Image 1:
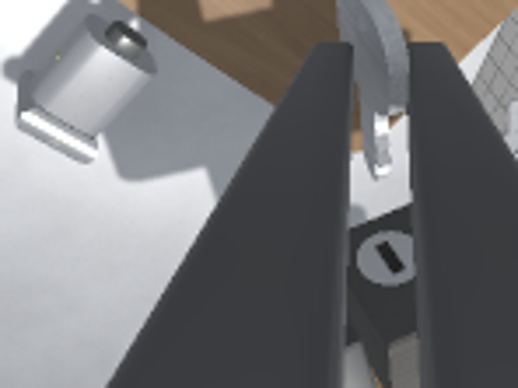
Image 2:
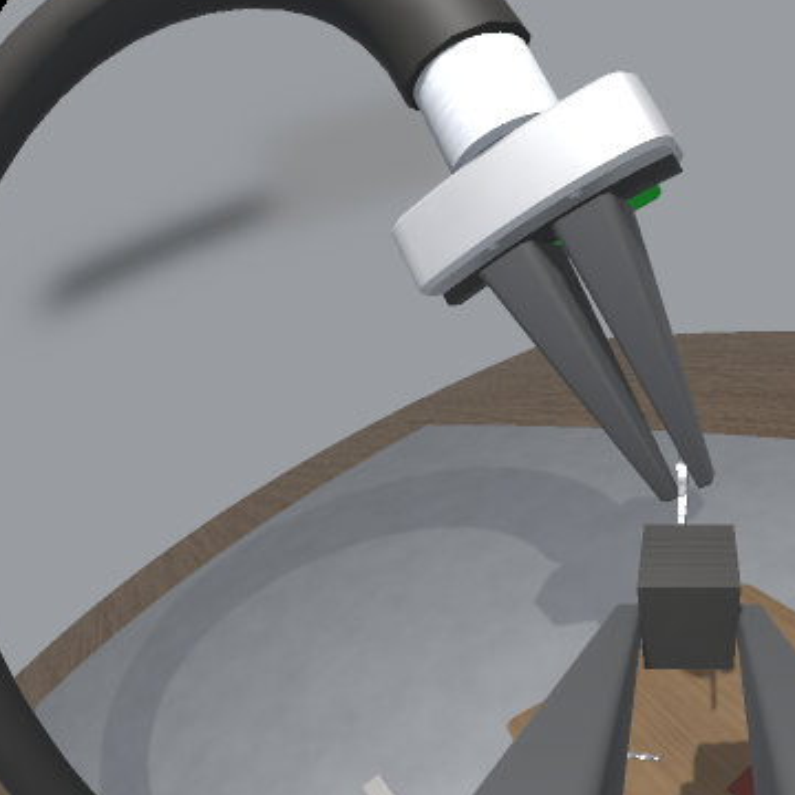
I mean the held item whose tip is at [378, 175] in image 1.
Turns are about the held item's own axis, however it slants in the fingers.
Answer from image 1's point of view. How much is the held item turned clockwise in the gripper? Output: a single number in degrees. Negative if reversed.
-24.6
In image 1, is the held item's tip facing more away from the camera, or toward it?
away
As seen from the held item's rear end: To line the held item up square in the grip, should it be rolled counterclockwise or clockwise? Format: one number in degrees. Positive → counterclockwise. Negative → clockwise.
-24.6
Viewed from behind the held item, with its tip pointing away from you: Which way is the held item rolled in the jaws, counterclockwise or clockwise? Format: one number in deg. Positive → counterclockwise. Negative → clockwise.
24.6
